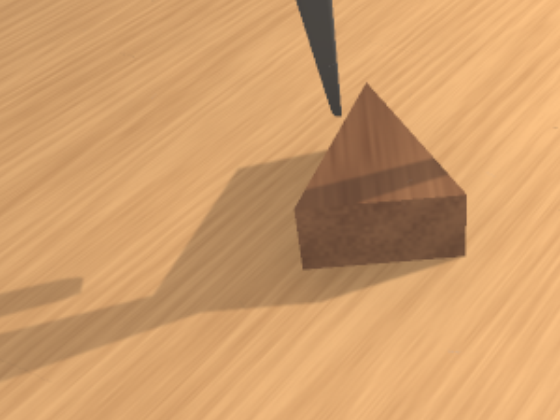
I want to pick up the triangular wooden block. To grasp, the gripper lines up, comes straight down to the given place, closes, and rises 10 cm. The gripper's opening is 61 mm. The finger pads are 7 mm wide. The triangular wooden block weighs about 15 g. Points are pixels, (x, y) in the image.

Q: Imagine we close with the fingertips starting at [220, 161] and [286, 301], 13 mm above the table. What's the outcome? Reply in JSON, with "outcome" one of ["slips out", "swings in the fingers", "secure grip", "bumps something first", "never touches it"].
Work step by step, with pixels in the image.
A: Way in: clear.
Between the pads: nothing. They close 7 mm to the side of it.
Answer: {"outcome": "never touches it"}
